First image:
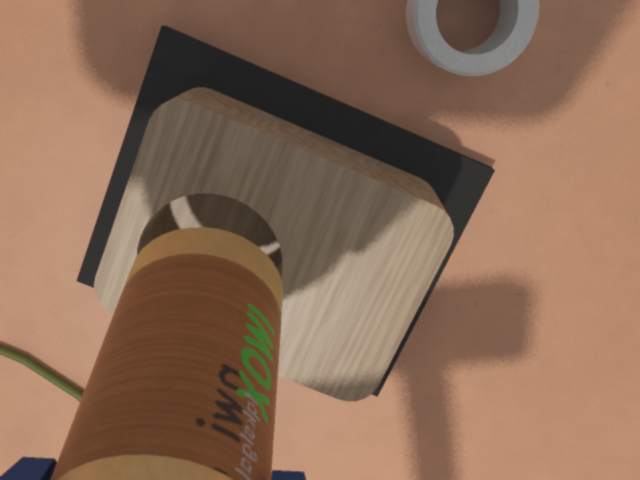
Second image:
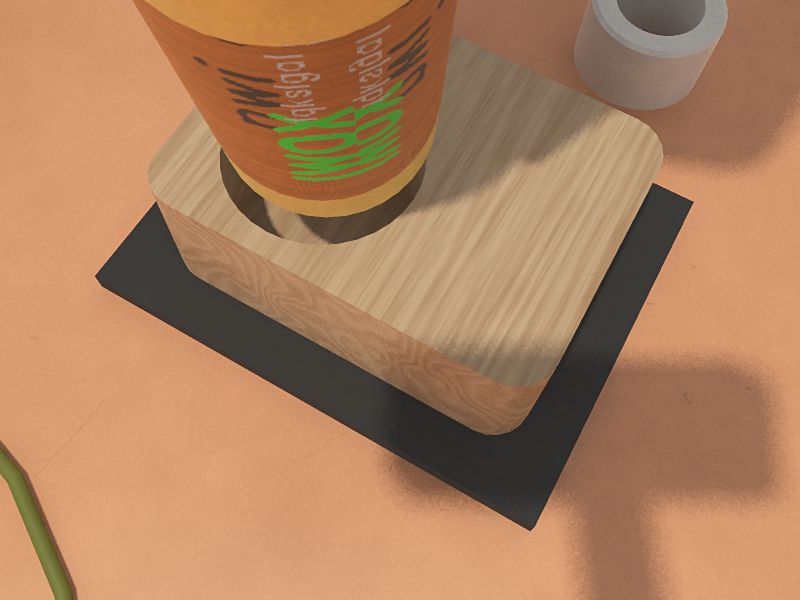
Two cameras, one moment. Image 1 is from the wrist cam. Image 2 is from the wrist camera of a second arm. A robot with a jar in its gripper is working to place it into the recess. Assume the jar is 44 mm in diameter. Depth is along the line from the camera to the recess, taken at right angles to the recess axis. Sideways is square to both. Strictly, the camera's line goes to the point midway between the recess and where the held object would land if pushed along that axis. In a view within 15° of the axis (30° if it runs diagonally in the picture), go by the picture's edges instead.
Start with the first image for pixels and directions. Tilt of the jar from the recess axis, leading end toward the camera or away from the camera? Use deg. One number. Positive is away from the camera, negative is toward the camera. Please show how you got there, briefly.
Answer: If it were straight, the jar would be seen about 25° from end-on
It's seen about 39° from end-on
Its back end leans 39 - 25 = 14° away from the camera, so its leading end points toward the camera
=> -14
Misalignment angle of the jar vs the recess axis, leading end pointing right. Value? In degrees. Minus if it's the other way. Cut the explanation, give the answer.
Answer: -8
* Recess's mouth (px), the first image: (209, 264)
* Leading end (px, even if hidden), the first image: (207, 286)
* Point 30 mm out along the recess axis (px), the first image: (190, 303)
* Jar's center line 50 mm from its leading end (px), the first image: (178, 422)
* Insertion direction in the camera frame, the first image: [0.01, -0.32, 0.95]
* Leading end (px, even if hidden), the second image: (328, 114)
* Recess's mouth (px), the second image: (323, 153)
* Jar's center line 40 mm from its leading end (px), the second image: (310, 17)
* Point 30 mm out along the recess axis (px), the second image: (315, 61)
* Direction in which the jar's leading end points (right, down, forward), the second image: [-0.01, 0.15, 0.99]
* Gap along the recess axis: 15.9 mm
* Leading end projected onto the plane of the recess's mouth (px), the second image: (332, 158)
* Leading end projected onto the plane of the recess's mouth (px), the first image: (216, 267)
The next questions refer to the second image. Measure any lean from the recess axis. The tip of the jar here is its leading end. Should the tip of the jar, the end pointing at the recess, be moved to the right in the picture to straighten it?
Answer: No
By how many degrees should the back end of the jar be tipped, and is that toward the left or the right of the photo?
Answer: 3°, toward the right.
